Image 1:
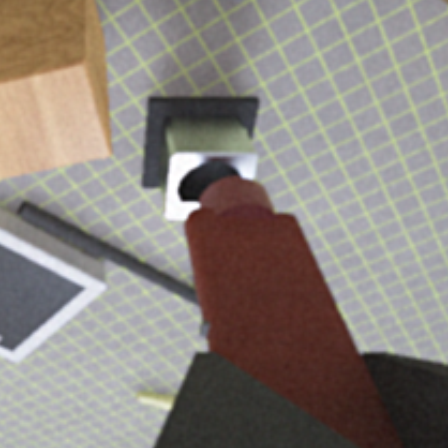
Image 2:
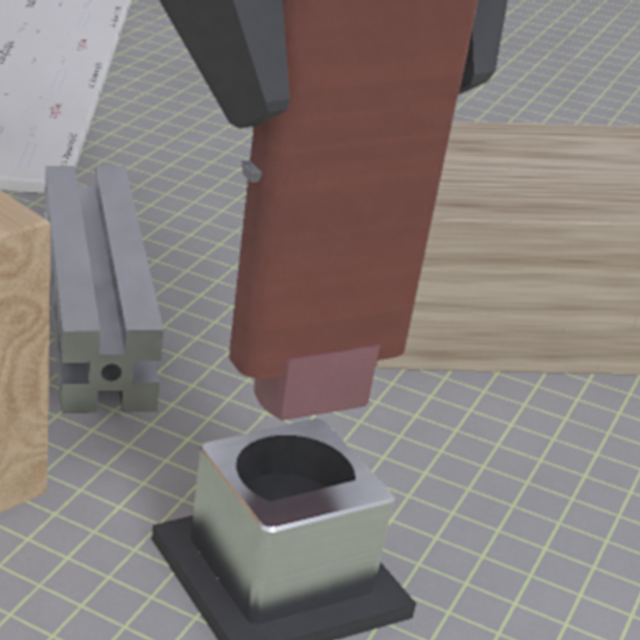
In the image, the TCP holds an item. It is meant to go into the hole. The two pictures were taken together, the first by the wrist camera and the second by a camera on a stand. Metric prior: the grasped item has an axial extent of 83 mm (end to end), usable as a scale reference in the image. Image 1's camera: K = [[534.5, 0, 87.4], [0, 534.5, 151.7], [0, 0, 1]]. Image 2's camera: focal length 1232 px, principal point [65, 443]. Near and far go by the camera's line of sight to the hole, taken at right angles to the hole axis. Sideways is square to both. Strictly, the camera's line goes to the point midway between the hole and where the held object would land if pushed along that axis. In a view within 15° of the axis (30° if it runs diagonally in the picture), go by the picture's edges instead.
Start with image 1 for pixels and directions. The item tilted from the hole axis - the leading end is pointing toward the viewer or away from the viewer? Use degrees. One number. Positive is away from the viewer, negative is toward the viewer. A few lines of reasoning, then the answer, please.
If it were straight, the item would be seen about 43° from end-on
It's seen about 43° from end-on
Its rear end leans 43 - 43 = 0°
So: 0
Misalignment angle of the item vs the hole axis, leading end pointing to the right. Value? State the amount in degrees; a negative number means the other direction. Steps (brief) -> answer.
Leading end at [232, 202]
50 mm back along its center line: [289, 373]
If it were straight, that would be at [290, 374]
The difference has a component of 0.9 px to the left
At about 5.42 px/mm, that's 0.9 / 5.42 = 0.2 mm
Its rear end leans asin(0.2 / 50) = 0° that way
So: 0
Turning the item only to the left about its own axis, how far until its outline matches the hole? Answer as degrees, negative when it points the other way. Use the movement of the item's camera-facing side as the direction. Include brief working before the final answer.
Across its leading end, its midline runs from [200, 200] to [265, 204]
Matched to the hole, that would run from [199, 202] to [265, 202]
So it's rolled about 5° to the right
So: 5
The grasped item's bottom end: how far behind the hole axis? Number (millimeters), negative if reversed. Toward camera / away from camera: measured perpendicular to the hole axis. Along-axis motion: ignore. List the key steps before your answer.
Image 1: leading end at [232, 202], hole at [209, 188]
Image 2: leading end at [310, 396], hole at [295, 470]
Let g be the gap along the axis, d the offset away from image 1's camera, and s the offset to the right in image 1
s ≈ 4.8 mm
In image 1 it looks 5.1 mm out along the axis: 0.66 g + 0.75 d - 0.02 s = 5.1
In image 2 it looks 12.2 mm out along the axis: 0.8 g - 0.33 d + 0.5 s = 12.2
Solving: g = 11.1 mm, d = -2.8 mm
So: -2.8
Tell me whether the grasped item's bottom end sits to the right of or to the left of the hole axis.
Right
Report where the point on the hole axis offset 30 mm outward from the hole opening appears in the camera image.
[232, 266]
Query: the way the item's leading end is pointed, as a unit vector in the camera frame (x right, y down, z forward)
[0.01, -0.58, 0.82]
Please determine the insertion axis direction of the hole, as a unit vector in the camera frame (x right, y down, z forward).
[0.00, -0.58, 0.82]
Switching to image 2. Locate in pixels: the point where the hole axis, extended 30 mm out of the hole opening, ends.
[321, 312]
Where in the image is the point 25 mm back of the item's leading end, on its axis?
[331, 259]
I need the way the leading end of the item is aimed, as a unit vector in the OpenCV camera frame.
[-0.01, 0.80, 0.60]
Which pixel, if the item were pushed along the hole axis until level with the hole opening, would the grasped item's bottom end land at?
[301, 450]
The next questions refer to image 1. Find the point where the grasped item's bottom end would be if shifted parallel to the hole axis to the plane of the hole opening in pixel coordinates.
[224, 176]
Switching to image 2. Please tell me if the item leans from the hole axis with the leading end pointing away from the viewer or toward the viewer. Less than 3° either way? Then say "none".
none
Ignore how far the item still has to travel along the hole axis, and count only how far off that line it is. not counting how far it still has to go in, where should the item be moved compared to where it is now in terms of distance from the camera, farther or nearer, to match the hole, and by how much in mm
nearer, 5.5 mm
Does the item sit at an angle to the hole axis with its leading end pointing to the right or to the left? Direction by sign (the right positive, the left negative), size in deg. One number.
0
